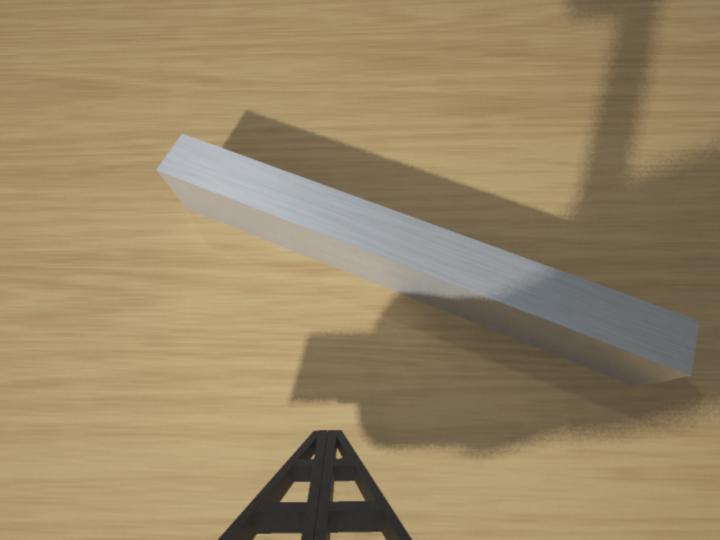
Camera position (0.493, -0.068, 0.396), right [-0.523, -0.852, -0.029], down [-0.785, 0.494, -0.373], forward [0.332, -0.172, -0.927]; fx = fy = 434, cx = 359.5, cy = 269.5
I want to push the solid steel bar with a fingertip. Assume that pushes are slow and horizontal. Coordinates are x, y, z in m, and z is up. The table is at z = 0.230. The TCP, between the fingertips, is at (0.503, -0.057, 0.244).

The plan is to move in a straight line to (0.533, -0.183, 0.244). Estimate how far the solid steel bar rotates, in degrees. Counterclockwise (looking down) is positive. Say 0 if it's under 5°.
30
